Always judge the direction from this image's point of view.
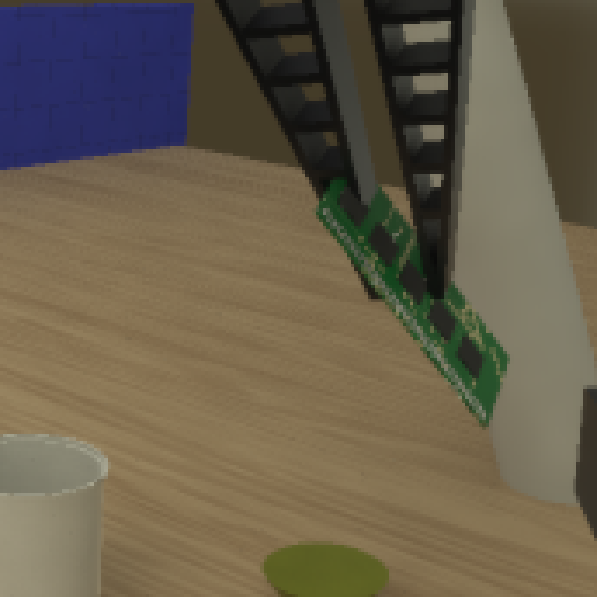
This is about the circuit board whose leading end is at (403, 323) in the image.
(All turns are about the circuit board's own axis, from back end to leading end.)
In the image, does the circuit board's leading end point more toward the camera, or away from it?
toward

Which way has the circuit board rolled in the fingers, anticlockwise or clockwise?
anticlockwise
